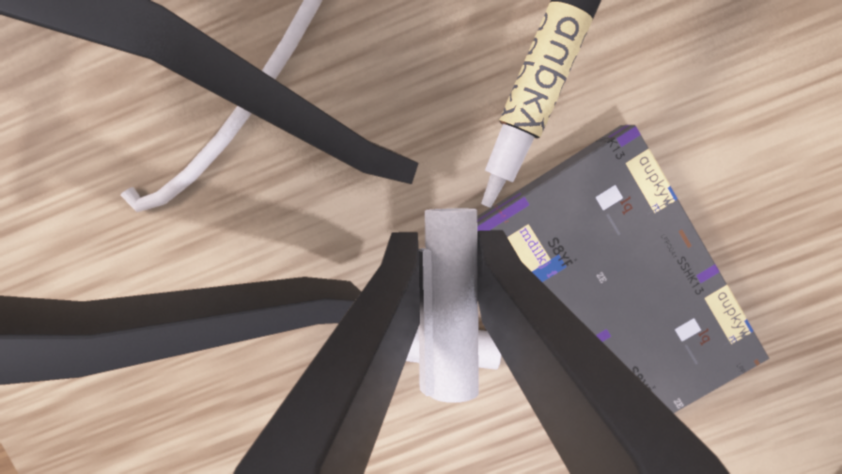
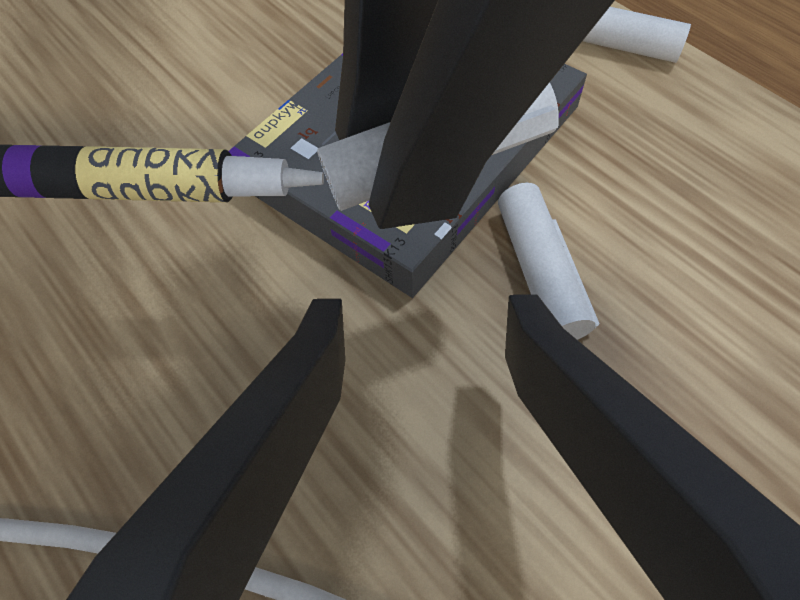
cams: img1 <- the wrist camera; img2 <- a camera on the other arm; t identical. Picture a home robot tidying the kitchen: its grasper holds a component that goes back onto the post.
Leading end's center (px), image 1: [450, 209]
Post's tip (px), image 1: [486, 205]
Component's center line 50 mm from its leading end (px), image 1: [453, 384]
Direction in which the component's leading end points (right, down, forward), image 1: [-0.02, -1.00, -0.10]
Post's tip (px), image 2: [322, 178]
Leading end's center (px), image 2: [328, 180]
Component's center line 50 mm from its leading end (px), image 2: [533, 105]
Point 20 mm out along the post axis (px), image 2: [404, 180]
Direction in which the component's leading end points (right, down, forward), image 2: [-0.93, 0.36, -0.08]
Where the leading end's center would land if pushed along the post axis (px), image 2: [310, 179]
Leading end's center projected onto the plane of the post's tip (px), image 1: [456, 196]
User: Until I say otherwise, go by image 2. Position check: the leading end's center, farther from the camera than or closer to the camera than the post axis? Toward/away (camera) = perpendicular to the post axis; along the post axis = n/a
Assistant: Closer
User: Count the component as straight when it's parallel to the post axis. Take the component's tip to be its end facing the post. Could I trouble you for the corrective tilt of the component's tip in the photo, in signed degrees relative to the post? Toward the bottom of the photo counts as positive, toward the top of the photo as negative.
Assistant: -21°
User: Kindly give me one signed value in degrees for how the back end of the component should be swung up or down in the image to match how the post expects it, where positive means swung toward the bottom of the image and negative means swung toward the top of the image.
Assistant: +21°
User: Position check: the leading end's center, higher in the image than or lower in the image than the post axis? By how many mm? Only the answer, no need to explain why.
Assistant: Lower, 0.4 mm
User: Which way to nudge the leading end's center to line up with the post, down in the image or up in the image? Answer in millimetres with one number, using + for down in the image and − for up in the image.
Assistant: -0.4
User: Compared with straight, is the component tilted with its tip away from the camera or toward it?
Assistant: It's tilted with its tip toward the camera.
